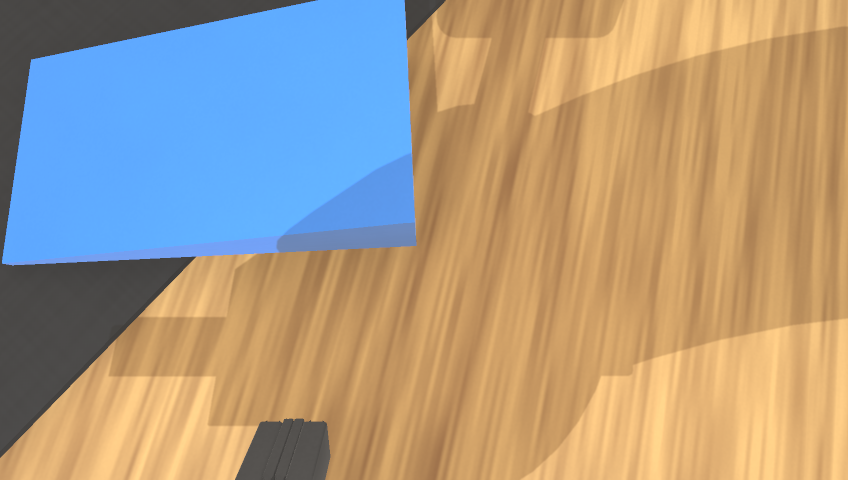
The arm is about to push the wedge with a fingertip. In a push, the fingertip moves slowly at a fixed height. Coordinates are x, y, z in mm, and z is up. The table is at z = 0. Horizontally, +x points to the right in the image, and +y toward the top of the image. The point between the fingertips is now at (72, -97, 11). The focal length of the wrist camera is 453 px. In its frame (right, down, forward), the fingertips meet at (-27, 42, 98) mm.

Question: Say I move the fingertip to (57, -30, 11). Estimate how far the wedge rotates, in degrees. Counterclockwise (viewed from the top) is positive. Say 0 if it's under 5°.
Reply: 0
